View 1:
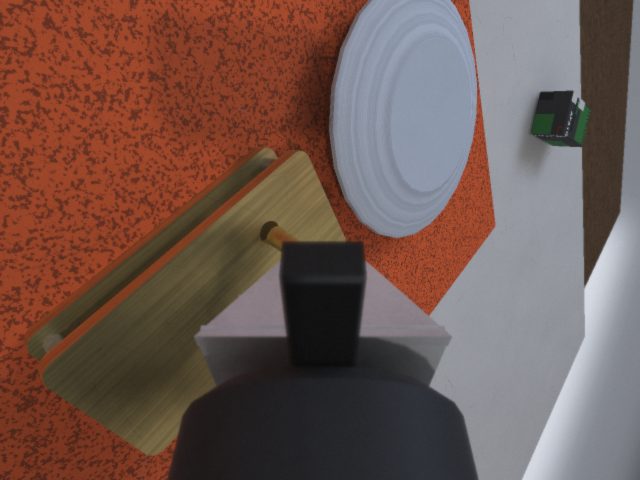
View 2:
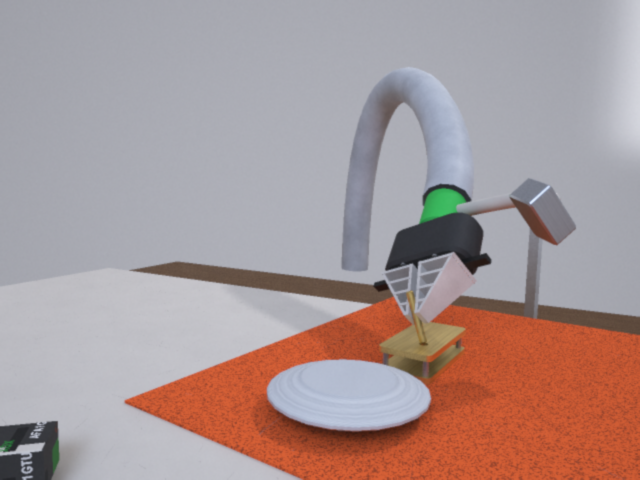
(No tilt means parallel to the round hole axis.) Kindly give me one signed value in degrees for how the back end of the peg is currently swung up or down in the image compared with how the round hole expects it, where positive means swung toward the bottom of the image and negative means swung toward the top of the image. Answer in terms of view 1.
+13°
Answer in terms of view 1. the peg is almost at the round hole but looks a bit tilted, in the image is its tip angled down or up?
its tip is angled up.
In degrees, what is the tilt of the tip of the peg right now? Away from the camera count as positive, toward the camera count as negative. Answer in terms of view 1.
-16°
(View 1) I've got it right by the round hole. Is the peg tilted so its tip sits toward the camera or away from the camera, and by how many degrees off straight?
Tip toward the camera, 16°
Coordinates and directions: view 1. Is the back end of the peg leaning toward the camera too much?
No
